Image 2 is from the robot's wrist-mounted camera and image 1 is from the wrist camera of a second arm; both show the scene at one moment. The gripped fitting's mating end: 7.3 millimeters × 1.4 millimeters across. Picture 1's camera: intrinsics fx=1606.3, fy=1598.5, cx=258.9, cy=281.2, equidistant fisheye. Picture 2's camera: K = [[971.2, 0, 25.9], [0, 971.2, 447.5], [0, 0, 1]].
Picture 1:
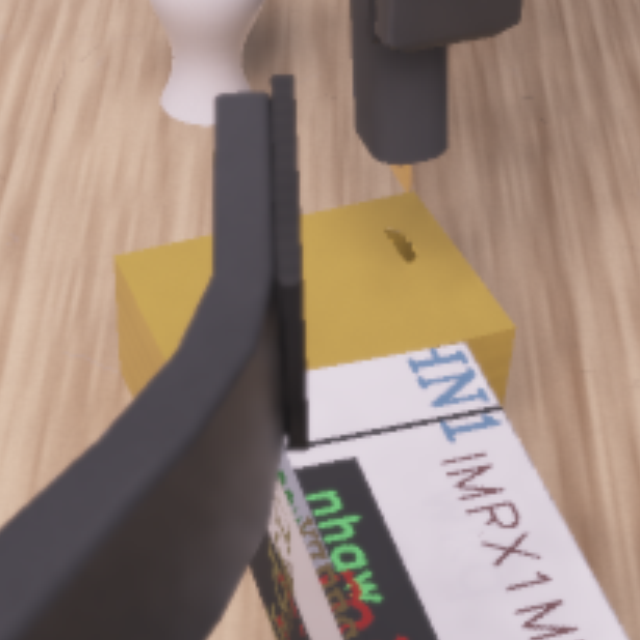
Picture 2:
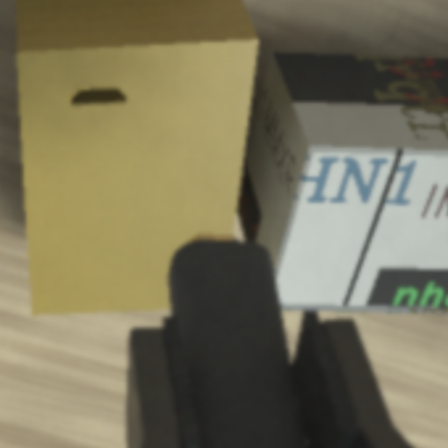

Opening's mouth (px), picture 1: (402, 244)
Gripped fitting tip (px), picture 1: (402, 177)
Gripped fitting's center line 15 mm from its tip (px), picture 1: (400, 78)
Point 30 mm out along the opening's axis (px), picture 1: (418, 70)
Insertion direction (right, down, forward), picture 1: [-0.02, 0.77, 0.64]
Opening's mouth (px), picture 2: (98, 96)
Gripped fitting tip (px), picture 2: (215, 237)
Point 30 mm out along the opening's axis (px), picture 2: (113, 215)
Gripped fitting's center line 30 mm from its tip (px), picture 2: (237, 406)
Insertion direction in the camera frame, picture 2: [-0.01, -0.74, 0.68]
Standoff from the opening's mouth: 23.7 mm
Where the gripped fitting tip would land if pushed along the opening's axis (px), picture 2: (192, 145)
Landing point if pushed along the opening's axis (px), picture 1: (389, 317)

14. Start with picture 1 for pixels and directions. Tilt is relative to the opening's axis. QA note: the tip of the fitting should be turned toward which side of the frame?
Left

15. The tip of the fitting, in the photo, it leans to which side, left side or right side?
right

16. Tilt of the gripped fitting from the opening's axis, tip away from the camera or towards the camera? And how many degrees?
Towards, 1°

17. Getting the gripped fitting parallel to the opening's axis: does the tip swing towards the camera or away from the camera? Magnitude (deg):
Away, 1°

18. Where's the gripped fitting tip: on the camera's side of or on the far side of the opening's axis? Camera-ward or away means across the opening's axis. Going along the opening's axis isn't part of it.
Camera's side

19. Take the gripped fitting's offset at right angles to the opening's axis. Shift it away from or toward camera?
Away
